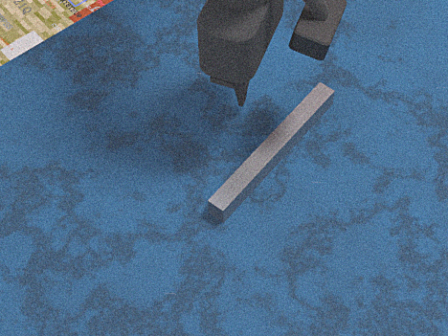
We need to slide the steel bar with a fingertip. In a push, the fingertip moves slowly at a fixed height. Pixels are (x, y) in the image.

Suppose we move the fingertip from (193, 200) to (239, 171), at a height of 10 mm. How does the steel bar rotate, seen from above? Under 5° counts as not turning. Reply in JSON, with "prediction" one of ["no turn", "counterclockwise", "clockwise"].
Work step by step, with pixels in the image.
In the image, it goes mostly right.
The center of mass is at (273, 149).
The push's line passes through the center of mass.
Pushing right, through the center of mass, slides it with almost no turn.
Answer: {"prediction": "no turn"}
